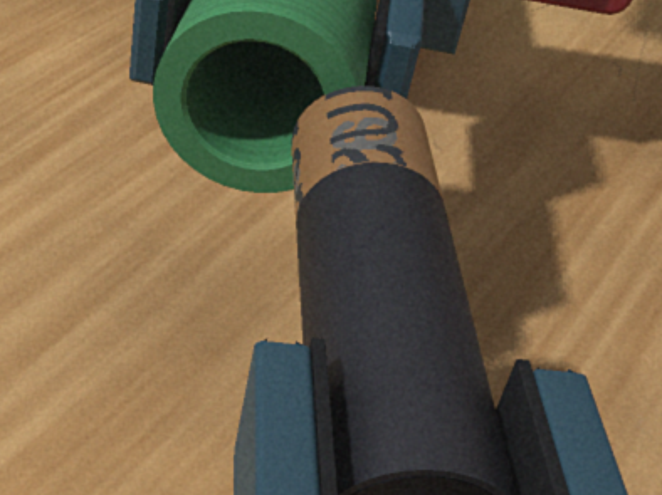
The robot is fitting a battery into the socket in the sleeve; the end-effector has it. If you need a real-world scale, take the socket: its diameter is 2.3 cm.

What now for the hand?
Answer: Tilt the battery's back end 10° left, pivoting on its tip. Move the battery 17.3 mm left. Then guide it straight in.
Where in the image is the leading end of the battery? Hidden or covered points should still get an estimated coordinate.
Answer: [358, 141]
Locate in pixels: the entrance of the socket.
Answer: [254, 106]
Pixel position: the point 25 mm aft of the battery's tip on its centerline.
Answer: [374, 245]
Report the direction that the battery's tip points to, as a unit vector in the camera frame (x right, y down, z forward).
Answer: [0.05, -0.58, 0.81]
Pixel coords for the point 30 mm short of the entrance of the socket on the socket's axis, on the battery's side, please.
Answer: [219, 214]
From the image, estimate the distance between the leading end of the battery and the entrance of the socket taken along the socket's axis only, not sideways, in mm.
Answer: 3.7 mm
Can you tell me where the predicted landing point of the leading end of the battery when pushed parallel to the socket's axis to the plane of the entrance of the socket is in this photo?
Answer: [360, 129]
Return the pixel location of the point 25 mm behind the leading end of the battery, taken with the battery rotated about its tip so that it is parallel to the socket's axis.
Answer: [344, 236]
